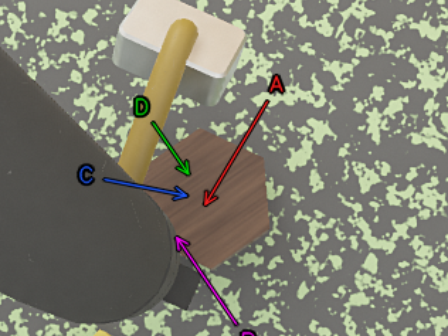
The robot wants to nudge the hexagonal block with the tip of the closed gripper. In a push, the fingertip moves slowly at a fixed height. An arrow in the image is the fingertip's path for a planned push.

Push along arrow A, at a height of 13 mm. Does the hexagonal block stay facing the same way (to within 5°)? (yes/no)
yes
